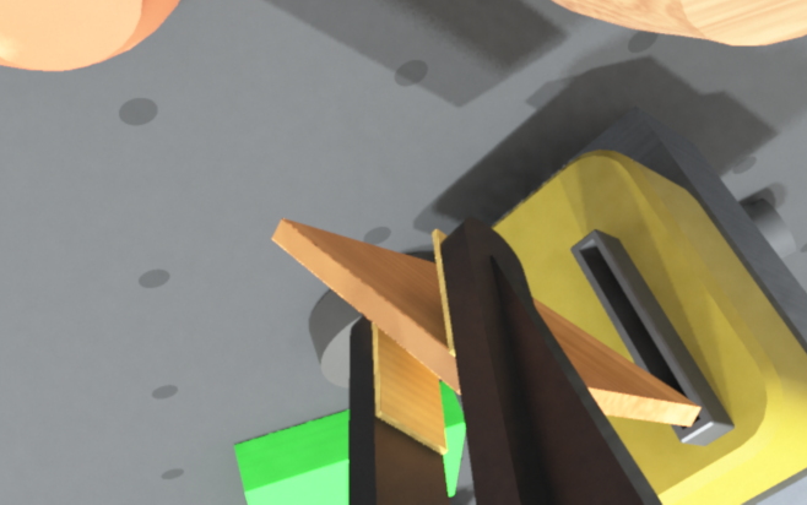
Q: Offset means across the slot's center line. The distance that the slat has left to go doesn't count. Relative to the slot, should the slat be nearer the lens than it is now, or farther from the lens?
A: Farther

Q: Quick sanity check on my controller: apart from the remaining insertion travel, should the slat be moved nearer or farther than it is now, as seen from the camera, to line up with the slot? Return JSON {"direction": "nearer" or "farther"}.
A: {"direction": "farther"}

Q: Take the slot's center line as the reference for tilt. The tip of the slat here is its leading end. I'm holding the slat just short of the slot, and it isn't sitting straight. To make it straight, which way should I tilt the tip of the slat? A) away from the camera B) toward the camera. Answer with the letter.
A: B

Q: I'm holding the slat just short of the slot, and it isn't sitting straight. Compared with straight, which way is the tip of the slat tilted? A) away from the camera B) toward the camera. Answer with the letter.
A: A

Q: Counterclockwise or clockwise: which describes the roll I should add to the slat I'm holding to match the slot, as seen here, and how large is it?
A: Clockwise, 27°.

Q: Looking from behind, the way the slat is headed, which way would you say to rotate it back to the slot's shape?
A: Clockwise.

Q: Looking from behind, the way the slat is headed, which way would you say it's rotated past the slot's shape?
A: Counterclockwise.

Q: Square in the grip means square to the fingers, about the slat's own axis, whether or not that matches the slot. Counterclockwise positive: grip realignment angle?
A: -24°

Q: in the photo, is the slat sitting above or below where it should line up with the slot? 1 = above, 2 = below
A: 2

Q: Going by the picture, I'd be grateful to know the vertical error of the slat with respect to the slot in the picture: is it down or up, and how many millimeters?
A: Down, 6 mm

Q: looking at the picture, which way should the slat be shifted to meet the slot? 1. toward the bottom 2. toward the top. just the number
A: 2
